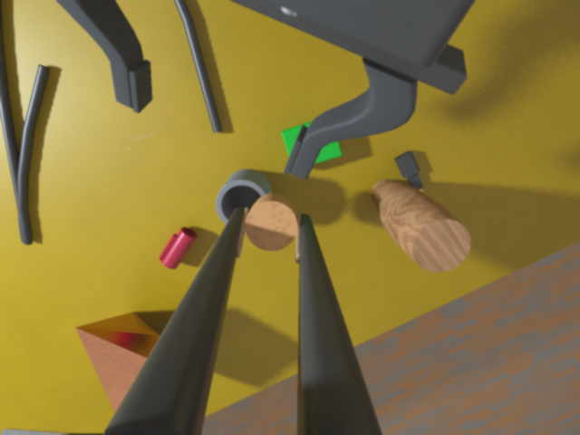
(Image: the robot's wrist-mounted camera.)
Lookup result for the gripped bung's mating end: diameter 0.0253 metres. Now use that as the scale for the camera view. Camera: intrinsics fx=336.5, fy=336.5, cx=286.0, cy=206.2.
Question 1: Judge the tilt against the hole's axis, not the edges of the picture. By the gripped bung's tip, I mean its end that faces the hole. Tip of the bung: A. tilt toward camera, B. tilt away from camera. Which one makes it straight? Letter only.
A
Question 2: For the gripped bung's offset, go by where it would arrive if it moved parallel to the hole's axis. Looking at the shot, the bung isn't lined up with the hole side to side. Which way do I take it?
Left
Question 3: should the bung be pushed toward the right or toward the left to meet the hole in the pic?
toward the left
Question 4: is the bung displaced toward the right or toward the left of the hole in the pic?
toward the right
